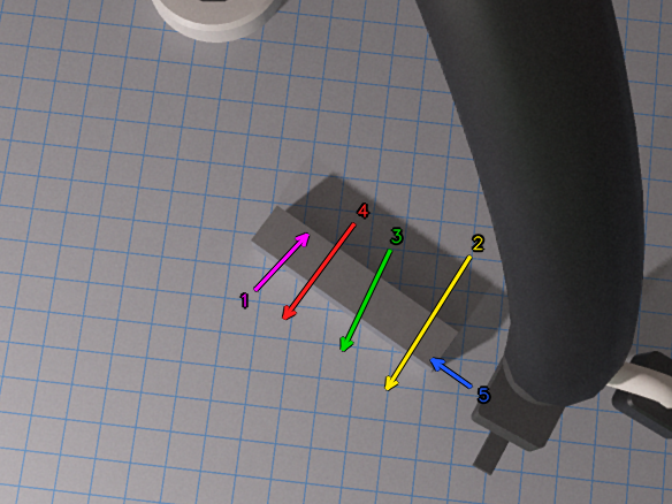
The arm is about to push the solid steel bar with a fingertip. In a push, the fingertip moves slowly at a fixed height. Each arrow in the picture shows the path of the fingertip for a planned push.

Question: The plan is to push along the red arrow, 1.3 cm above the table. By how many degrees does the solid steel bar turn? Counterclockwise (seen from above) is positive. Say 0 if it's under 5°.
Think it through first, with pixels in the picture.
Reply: The push goes from [353, 224] to [285, 317].
In the picture, it goes mostly down.
The center of mass is at [353, 289].
The push's line passes left of the center of mass.
Pushing down, left of the center of mass, turns it counterclockwise.
Answer: 45
